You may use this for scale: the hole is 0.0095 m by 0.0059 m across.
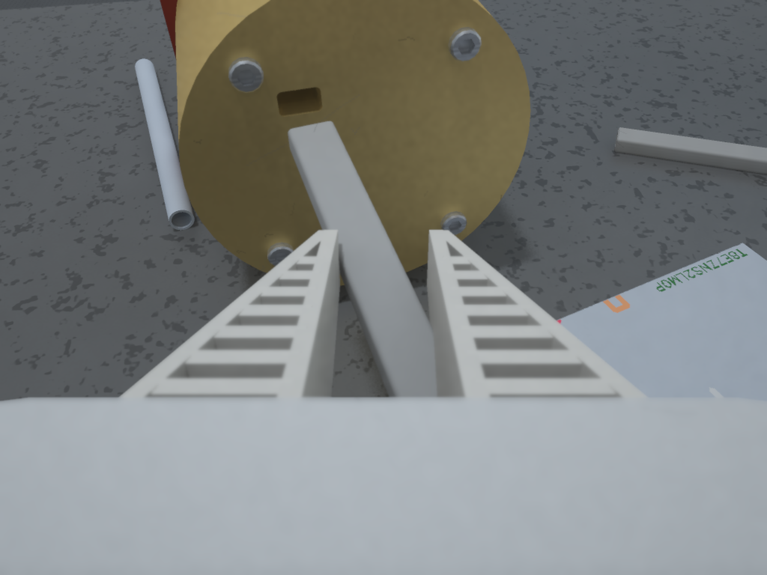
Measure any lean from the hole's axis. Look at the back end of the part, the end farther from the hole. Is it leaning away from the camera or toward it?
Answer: Away
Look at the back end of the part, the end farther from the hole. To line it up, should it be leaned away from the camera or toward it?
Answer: Toward it
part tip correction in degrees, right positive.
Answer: 5
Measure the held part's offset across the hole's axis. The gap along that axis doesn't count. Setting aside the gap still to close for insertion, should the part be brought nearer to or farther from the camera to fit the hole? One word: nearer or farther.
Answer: farther
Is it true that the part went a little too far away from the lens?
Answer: No
